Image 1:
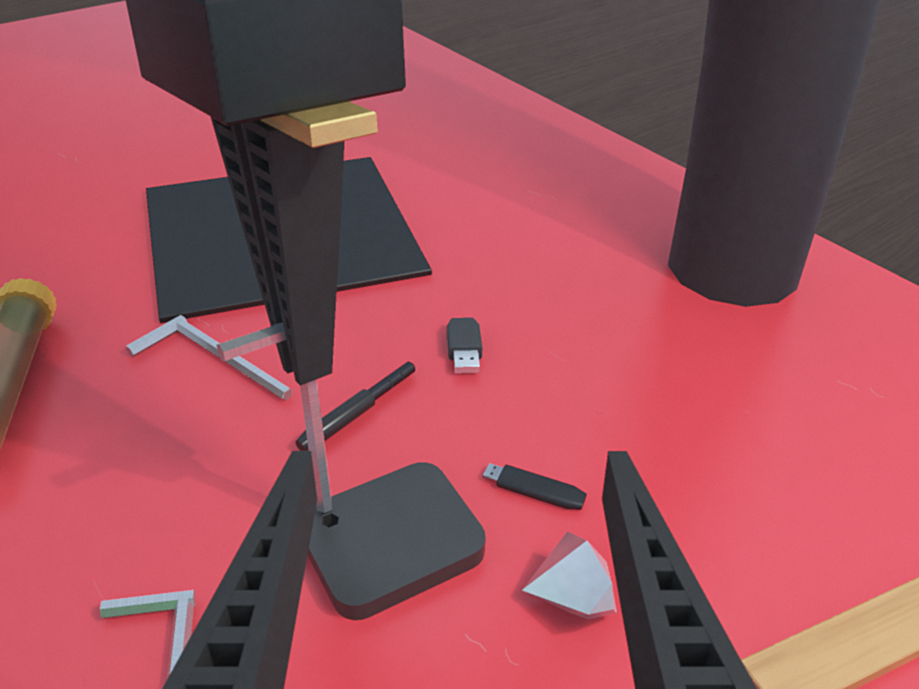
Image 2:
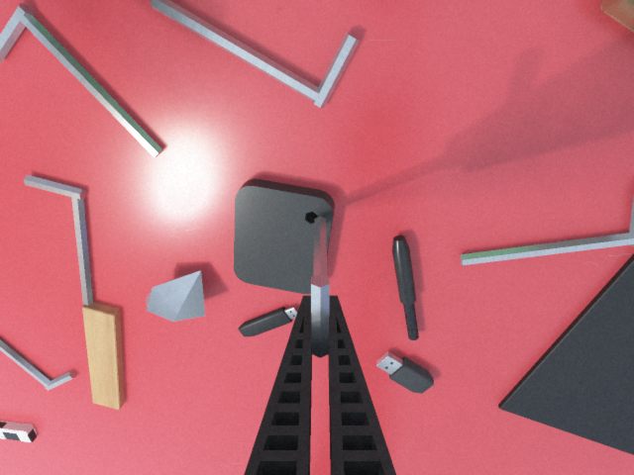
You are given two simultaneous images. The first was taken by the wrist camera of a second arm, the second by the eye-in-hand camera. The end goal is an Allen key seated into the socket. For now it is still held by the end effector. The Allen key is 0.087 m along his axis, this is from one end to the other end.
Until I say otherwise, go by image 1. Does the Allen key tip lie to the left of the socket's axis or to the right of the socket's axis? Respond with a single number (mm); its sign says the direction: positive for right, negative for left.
-1.4
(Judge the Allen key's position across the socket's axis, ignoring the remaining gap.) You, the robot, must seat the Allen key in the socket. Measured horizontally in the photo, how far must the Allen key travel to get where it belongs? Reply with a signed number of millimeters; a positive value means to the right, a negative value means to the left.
+1.4 mm
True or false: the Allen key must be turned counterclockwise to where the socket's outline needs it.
False
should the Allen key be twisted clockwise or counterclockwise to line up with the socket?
clockwise
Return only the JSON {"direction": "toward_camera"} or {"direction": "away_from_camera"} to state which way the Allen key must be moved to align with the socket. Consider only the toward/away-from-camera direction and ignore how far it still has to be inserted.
{"direction": "toward_camera"}
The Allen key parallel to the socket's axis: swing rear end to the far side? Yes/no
No
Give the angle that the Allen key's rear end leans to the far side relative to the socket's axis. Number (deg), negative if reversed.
9
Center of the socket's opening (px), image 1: (330, 519)
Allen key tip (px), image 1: (324, 507)
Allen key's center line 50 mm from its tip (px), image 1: (311, 404)
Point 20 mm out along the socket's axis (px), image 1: (325, 486)
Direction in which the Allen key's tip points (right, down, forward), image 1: [0.02, 0.86, 0.52]
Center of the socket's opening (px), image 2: (311, 217)
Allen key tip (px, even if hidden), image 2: (320, 221)
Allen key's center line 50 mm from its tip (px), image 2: (320, 283)
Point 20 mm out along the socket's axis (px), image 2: (305, 236)
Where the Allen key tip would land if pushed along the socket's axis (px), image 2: (320, 219)
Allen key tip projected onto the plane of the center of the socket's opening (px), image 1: (325, 511)
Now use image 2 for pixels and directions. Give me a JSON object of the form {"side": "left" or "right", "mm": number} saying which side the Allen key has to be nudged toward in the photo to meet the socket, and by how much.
{"side": "left", "mm": 4.8}
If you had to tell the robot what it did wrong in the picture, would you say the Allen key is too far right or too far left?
I'd say it's too far right.
